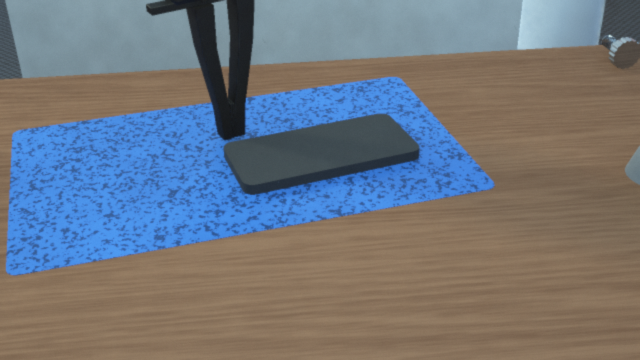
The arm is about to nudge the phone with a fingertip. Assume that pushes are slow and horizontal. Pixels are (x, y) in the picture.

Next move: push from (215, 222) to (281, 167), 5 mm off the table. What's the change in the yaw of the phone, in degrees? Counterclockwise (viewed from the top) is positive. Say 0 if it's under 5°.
-19
